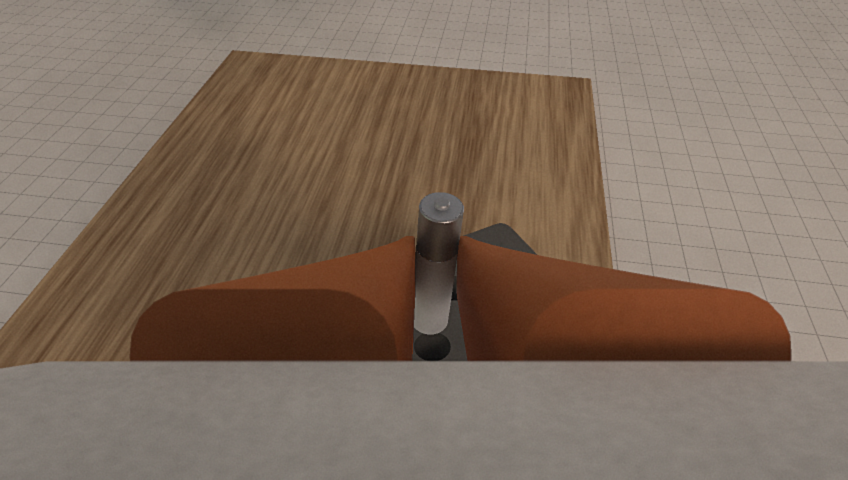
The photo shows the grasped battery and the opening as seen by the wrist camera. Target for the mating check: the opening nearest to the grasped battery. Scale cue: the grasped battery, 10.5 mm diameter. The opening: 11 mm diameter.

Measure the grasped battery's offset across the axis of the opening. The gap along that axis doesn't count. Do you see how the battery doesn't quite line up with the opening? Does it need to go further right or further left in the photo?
It needs to go further right.

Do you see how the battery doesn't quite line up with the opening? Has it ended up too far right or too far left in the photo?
It's ended up too far left.

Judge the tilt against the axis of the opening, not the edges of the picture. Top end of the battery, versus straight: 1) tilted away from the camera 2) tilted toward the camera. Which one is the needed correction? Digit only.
1

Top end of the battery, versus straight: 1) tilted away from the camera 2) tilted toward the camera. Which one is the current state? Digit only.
2

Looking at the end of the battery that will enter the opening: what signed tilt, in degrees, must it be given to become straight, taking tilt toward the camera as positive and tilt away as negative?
3°

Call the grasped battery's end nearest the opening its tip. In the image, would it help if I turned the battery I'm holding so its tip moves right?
Yes

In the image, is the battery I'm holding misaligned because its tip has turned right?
No
